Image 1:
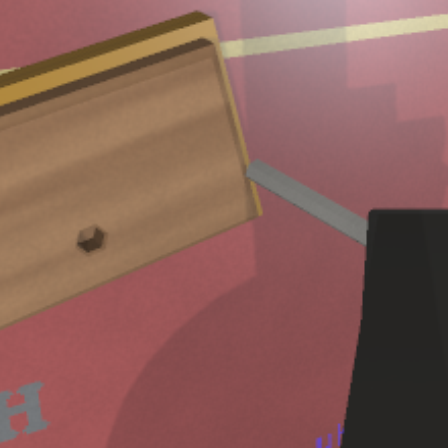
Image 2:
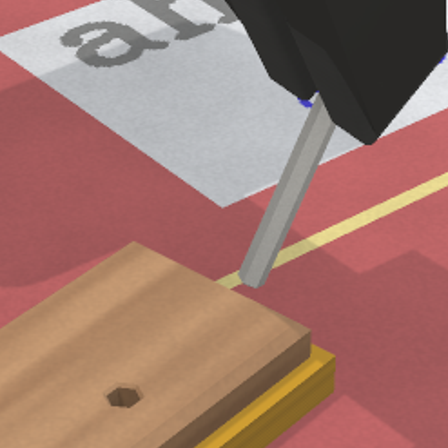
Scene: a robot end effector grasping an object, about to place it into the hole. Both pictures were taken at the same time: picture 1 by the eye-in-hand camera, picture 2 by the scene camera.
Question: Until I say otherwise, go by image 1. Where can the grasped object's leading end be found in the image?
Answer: (253, 169)

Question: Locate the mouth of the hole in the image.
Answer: (91, 240)

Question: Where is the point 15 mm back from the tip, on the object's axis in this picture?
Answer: (321, 208)

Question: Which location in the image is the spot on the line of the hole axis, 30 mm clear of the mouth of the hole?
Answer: (165, 327)

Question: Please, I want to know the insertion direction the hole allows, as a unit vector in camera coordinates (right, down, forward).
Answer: [-0.57, -0.33, 0.76]

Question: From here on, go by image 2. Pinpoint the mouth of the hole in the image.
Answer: (123, 394)

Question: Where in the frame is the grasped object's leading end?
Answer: (250, 280)

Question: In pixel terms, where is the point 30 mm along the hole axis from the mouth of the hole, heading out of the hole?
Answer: (115, 190)

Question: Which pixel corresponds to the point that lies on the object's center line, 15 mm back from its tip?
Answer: (292, 187)

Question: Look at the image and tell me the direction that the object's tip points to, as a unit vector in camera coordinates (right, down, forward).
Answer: [-0.38, 0.76, 0.53]

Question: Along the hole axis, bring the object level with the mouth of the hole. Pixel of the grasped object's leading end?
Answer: (250, 290)

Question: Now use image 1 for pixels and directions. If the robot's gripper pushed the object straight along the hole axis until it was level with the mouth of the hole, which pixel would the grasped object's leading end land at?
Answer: (248, 165)

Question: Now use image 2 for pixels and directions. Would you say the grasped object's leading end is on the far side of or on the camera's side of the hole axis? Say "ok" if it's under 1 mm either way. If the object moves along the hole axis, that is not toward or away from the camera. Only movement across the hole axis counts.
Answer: Far side

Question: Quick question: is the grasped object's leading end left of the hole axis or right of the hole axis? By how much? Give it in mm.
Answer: 16.2 mm right

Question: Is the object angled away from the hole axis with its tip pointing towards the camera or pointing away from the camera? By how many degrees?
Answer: 3.1° towards

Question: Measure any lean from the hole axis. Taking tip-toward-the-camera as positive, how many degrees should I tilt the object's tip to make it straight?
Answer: -3.1 degrees

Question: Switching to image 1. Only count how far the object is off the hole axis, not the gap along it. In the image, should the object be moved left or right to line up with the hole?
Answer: Left

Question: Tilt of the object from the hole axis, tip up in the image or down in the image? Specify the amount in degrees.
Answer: 10.4° up

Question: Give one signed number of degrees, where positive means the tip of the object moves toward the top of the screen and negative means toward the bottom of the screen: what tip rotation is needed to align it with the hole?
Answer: -10.4
